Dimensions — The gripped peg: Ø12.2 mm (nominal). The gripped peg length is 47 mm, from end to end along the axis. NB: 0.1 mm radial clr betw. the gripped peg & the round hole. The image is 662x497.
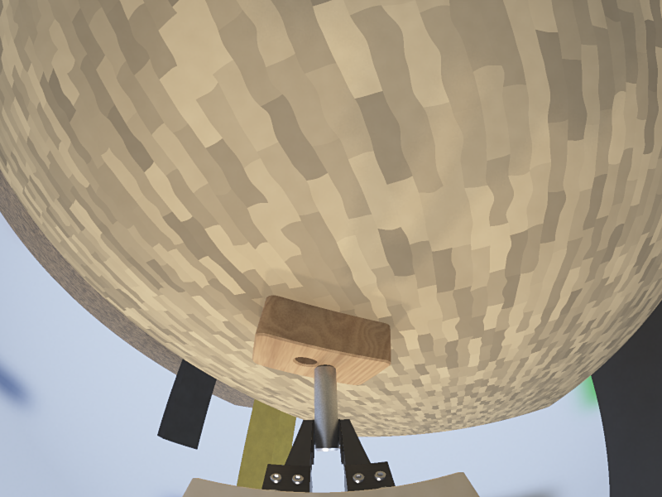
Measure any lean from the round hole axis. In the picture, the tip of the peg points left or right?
left
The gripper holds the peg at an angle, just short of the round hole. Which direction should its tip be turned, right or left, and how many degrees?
Right, 8 degrees
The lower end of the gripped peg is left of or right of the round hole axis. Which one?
Right
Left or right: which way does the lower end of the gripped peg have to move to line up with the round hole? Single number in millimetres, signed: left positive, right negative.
+10.9
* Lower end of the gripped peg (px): (325, 367)
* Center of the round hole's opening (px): (305, 362)
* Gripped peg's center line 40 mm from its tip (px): (326, 437)
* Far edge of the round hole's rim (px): (305, 366)
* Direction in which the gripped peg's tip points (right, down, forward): [-0.03, -0.70, 0.71]
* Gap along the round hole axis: 0.7 mm
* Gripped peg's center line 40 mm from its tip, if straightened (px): (316, 437)
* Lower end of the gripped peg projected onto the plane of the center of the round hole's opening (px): (325, 366)
